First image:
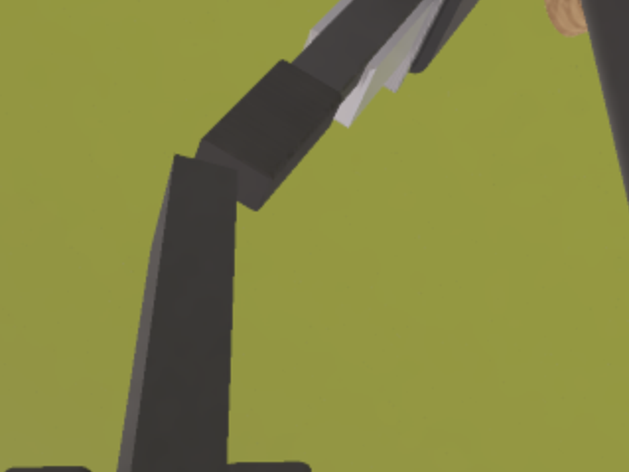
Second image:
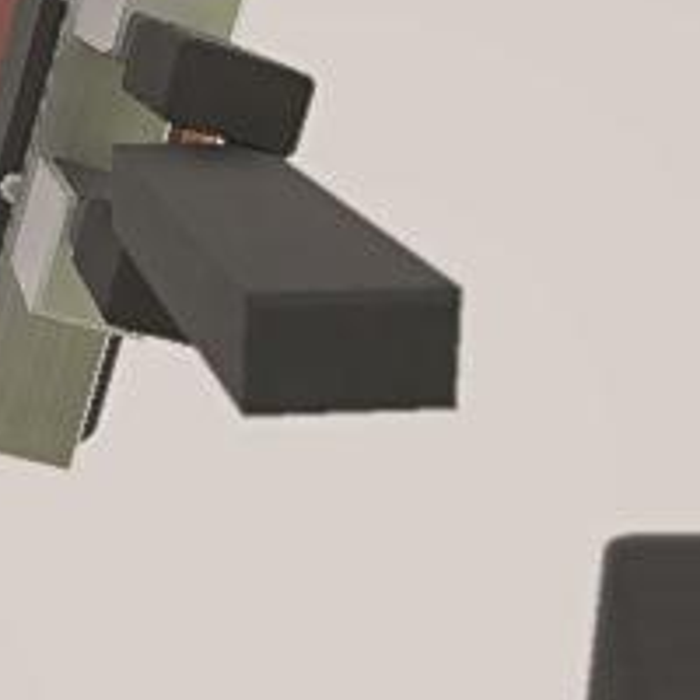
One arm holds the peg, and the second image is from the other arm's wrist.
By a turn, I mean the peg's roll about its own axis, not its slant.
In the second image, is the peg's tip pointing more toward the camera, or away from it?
Toward

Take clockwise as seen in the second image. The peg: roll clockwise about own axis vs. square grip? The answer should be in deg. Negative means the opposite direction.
-16

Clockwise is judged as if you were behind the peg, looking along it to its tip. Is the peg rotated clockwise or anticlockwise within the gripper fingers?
Clockwise

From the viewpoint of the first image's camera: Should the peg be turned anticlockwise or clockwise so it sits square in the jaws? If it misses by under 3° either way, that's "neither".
Anticlockwise

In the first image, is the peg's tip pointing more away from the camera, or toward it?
Away
